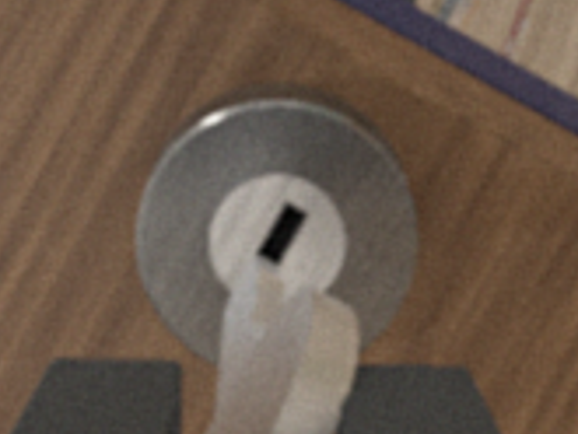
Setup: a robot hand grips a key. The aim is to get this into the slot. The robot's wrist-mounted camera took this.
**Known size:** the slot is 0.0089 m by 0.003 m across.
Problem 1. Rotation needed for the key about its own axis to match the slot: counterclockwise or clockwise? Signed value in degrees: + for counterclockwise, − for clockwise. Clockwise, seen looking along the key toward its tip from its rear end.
0
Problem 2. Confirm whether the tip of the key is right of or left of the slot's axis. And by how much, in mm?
left, 1.9 mm
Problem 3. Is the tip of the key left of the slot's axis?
yes
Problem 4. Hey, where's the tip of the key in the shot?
x=259, y=270
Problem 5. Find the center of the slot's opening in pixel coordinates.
x=277, y=242
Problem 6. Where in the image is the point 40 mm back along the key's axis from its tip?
x=253, y=428
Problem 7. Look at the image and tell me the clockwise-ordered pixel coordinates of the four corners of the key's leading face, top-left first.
x=253, y=253, x=277, y=266, x=264, y=288, x=240, y=275
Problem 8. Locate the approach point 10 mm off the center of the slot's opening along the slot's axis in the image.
x=277, y=270
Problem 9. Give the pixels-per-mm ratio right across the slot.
9.2
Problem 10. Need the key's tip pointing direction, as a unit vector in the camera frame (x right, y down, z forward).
[-0.02, -0.02, 1.00]
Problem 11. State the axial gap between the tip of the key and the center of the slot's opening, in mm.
12.9 mm
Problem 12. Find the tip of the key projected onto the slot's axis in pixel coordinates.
x=277, y=279
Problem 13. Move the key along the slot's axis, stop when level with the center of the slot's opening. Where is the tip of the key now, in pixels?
x=260, y=234
